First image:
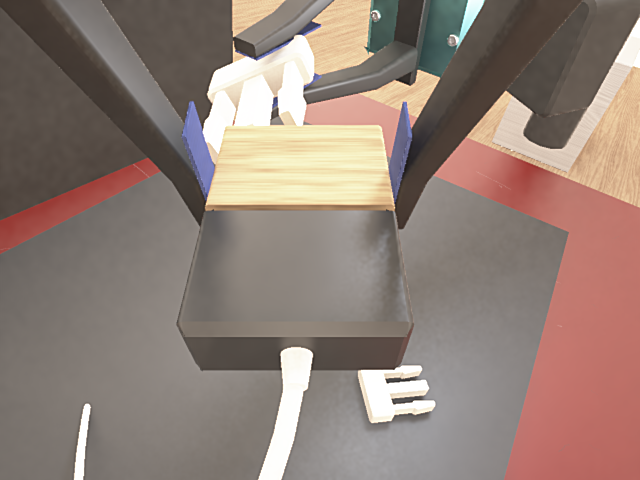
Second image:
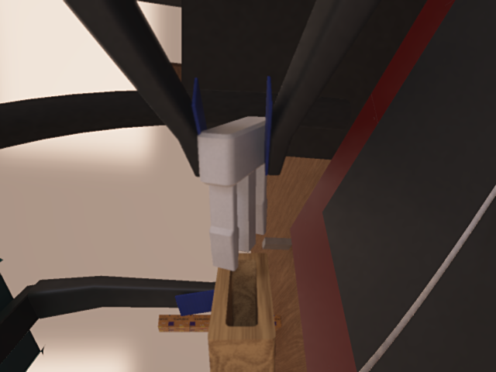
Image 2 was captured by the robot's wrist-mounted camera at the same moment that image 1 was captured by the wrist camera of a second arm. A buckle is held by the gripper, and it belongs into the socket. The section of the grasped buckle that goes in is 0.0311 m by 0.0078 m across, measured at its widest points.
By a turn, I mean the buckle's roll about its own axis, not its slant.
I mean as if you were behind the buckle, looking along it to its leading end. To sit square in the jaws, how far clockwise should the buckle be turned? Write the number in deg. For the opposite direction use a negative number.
-23.2
